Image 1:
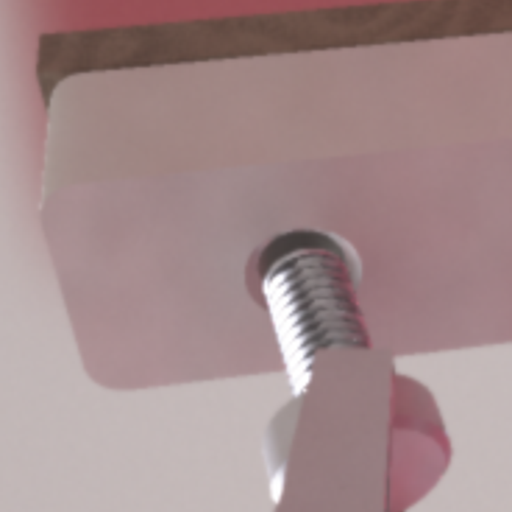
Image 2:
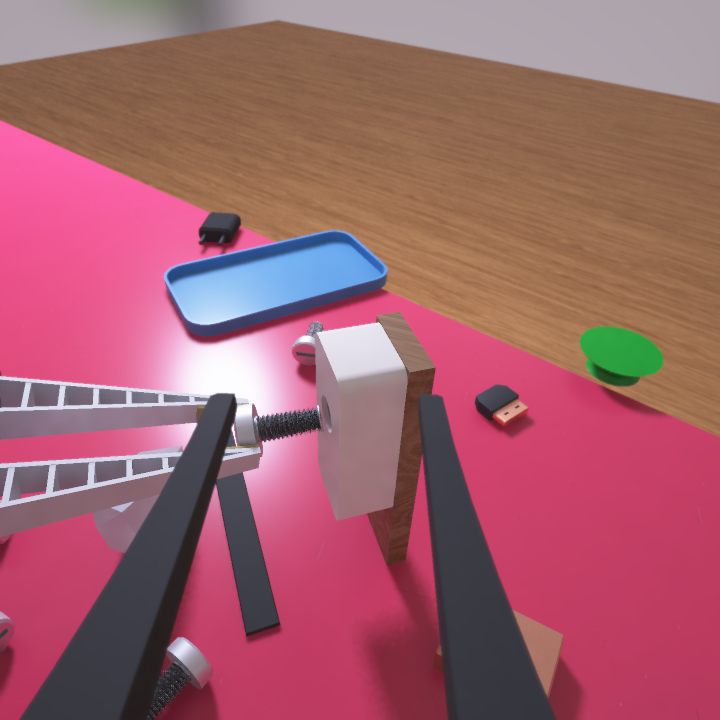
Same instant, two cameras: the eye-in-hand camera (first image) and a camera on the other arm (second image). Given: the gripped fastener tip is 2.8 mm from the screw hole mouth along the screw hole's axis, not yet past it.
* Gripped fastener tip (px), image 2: (321, 418)
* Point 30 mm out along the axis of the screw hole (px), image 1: (323, 425)
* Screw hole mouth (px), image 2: (326, 413)
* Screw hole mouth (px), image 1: (303, 274)

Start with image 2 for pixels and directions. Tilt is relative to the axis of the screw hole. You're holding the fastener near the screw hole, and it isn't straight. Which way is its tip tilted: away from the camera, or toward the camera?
toward

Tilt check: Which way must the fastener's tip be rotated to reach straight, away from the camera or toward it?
The tip must be rotated 11° away from the camera.
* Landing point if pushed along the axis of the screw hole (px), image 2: (327, 417)
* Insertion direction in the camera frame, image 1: [-0.18, -0.70, 0.70]

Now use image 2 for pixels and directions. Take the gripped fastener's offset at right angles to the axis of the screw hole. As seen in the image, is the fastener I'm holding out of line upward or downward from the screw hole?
downward

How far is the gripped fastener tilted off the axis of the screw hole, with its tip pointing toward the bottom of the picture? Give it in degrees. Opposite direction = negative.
+1
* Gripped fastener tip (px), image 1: (305, 276)

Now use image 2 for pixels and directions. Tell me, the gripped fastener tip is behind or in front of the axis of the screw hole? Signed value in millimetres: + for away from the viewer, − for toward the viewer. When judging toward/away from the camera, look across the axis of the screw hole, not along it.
-1

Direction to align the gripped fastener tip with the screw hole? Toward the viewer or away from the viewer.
Away
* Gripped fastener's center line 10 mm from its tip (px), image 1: (321, 330)
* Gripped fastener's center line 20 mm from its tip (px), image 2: (274, 426)
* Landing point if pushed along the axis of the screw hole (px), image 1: (303, 264)
